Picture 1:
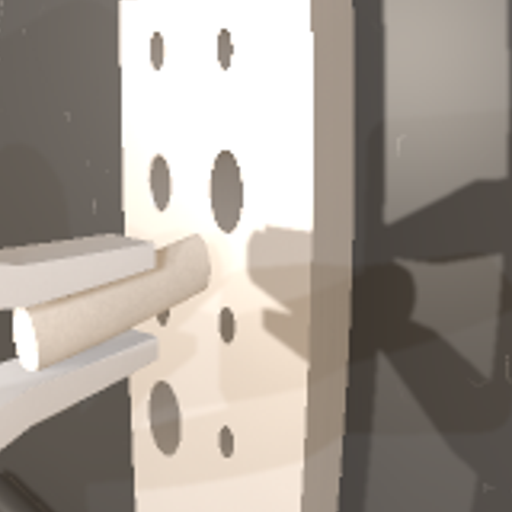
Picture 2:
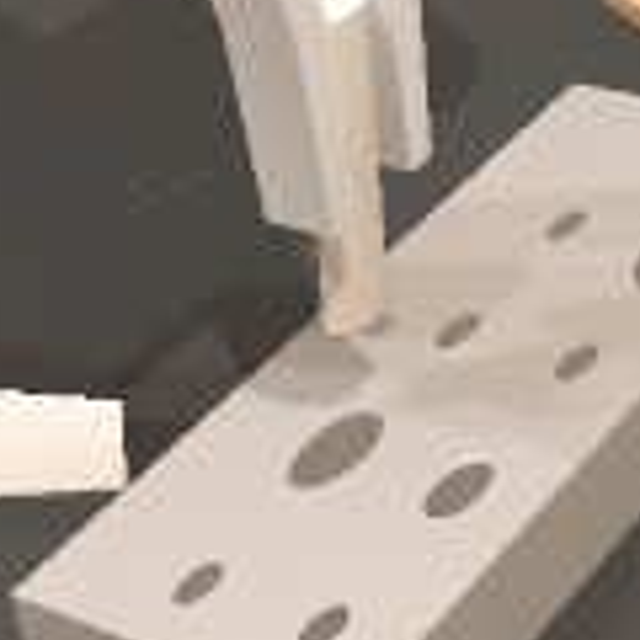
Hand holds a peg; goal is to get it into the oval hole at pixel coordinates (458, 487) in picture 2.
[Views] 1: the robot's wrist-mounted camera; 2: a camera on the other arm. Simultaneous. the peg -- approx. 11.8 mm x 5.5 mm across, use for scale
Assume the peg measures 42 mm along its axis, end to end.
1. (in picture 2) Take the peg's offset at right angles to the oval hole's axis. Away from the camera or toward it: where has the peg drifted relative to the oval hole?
Away from it
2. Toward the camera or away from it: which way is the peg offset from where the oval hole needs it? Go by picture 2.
Away
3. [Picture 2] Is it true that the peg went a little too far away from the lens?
Yes
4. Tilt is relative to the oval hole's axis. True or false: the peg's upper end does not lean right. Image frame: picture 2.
false
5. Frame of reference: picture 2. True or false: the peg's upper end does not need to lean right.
true
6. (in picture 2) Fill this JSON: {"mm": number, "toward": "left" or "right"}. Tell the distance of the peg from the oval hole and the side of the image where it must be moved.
{"mm": 9.5, "toward": "right"}
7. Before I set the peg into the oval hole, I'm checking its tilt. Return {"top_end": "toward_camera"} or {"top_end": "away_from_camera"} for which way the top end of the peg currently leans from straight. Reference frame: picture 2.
{"top_end": "away_from_camera"}
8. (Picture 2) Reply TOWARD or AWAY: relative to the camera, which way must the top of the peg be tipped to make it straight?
TOWARD
